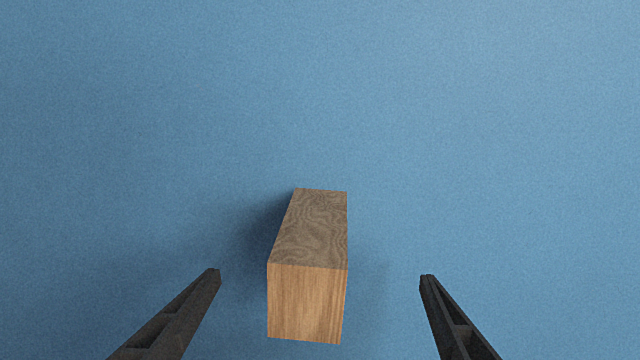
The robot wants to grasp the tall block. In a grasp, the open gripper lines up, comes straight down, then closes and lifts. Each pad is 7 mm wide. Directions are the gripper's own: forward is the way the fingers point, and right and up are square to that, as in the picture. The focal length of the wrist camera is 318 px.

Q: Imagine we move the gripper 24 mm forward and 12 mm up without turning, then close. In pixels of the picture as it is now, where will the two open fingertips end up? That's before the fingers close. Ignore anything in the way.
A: [236, 220] and [410, 223]

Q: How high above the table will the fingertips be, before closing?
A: 16 mm

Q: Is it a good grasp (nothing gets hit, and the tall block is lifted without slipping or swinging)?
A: Yes

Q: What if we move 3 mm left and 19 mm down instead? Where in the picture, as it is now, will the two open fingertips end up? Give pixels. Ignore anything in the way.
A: [219, 312] and [406, 320]

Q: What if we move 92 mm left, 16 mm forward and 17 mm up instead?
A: [27, 215] and [194, 217]

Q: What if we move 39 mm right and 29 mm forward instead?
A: [324, 238] and [493, 241]

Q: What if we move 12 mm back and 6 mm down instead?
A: [211, 310] and [425, 318]

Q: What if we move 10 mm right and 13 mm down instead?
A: [250, 302] and [443, 309]
